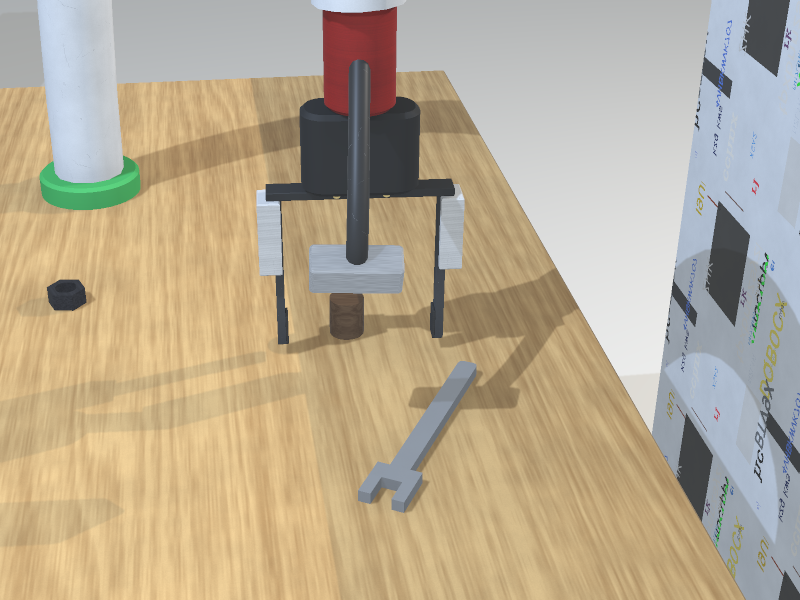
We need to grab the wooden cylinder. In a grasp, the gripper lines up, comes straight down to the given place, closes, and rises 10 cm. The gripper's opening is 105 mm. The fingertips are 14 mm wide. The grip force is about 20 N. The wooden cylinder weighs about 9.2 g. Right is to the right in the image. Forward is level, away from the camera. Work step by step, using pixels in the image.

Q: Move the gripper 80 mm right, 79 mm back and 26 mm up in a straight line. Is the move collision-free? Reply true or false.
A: Path of the gripper's tip: [360, 336] to [475, 365]
Height above the table: 10 mm to 36 mm
Nothing is in the way.
Answer: true
